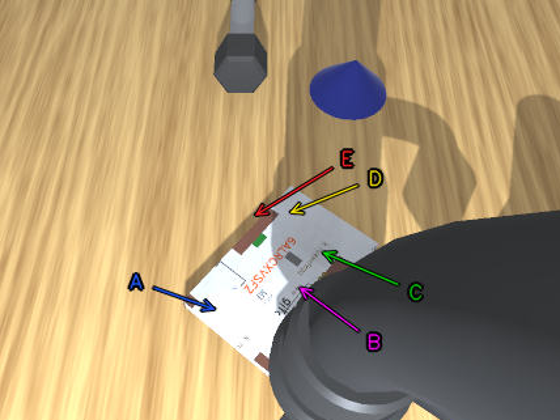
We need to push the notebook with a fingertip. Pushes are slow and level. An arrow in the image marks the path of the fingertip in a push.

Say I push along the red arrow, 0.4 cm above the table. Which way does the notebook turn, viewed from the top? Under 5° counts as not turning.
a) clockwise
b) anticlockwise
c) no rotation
b
